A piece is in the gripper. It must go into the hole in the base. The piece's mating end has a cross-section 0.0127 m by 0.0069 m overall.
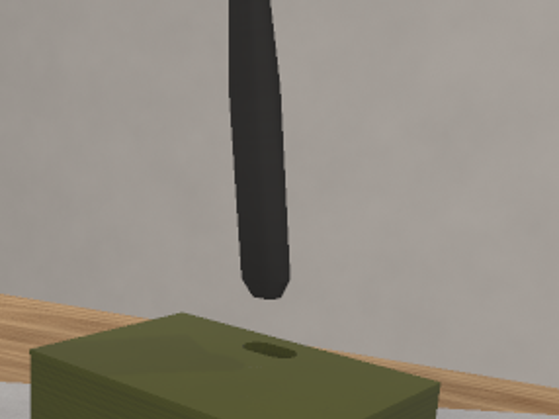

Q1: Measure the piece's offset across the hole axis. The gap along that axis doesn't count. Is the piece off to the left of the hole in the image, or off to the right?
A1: It's off to the left.
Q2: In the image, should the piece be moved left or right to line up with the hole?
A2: Right
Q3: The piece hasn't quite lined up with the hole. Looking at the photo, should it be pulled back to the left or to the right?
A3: It should be pulled back to the right.
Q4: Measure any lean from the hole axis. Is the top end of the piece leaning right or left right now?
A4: Left
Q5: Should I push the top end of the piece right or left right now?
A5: Right
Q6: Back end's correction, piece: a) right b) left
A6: a
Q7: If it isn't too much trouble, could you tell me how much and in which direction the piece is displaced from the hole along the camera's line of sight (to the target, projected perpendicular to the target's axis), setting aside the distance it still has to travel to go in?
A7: 8.3 mm toward the camera
